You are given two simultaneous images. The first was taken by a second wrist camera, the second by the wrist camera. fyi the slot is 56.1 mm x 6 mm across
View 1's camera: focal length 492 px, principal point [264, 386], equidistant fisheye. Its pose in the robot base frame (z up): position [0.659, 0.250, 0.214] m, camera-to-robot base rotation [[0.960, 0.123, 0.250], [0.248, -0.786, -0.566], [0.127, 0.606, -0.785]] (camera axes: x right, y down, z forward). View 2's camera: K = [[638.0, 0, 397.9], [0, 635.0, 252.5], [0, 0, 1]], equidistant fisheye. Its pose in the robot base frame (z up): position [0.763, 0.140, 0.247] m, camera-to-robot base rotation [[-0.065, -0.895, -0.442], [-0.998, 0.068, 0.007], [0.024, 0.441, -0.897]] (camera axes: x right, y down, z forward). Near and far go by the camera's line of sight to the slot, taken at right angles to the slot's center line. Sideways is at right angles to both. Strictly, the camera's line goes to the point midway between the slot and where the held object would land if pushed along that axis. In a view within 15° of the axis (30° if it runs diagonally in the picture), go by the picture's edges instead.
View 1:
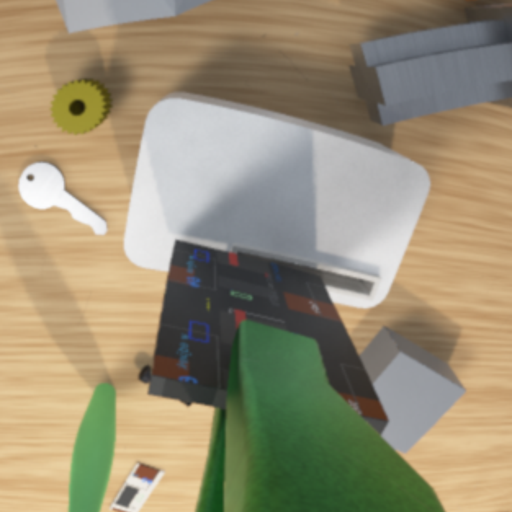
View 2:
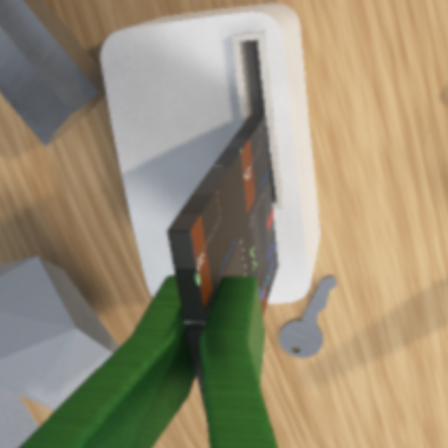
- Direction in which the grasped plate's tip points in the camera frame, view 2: [-0.01, -0.47, 0.88]

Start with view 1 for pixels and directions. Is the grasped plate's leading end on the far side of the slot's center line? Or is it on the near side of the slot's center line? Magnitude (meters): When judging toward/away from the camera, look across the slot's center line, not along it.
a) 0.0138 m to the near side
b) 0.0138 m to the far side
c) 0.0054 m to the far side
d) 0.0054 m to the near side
a

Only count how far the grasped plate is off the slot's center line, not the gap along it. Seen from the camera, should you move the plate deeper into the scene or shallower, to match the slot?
Deeper
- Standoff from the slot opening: 0.0020 m
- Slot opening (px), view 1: [307, 274]
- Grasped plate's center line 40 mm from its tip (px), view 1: [257, 313]
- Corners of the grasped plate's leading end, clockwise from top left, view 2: [249, 115], [265, 114], [279, 265], [264, 265]
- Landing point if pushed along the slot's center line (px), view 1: [247, 261]
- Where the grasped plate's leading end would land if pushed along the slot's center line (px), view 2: [265, 192]
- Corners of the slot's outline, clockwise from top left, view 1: [237, 252], [375, 282], [370, 295], [233, 267]

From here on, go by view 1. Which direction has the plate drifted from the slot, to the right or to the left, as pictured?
It has drifted to the left.

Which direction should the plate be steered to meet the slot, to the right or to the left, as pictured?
It should be steered to the right.
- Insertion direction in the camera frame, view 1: [-0.13, -0.61, 0.79]
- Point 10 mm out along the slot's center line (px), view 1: [312, 285]

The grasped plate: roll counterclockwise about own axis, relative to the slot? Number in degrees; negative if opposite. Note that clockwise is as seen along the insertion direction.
-3

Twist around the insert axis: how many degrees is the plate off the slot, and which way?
3°, clockwise
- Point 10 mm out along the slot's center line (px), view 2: [251, 132]
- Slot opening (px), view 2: [257, 124]
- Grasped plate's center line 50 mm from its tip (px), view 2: [231, 266]
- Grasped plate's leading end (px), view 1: [247, 263]
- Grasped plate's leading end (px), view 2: [264, 194]
